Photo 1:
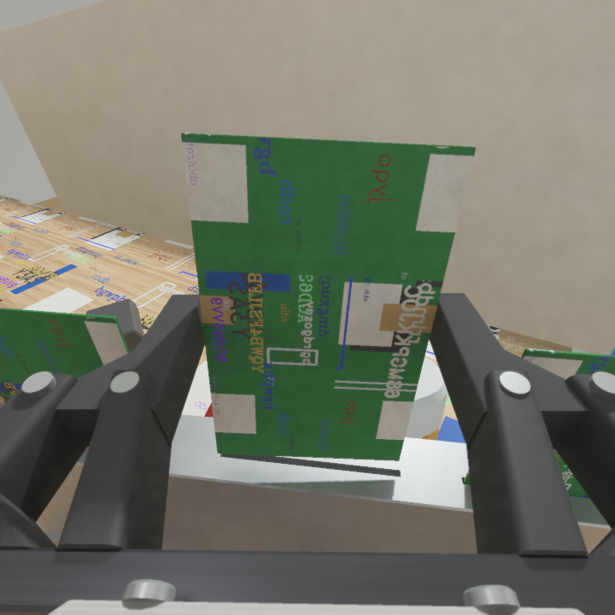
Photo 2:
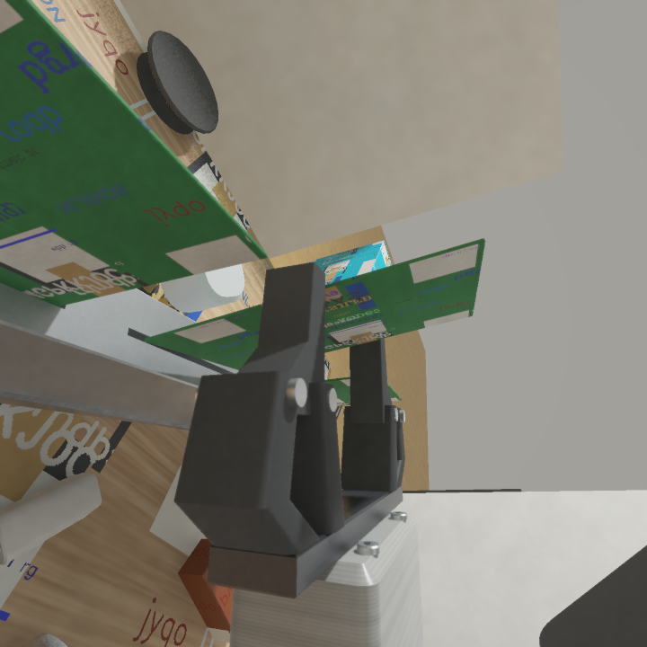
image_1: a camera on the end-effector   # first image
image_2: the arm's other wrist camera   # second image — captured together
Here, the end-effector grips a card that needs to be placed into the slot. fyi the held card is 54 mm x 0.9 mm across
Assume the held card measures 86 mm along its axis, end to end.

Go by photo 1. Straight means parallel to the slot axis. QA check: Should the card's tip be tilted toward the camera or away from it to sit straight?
The tip should be tilted 7° away from the camera.
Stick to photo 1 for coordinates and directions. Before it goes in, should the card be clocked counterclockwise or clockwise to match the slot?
clockwise
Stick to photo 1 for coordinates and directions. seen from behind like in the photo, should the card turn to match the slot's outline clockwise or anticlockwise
clockwise
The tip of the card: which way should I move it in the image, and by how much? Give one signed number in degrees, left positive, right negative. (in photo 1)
-2°
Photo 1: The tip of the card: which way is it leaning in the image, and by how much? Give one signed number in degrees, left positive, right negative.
2°
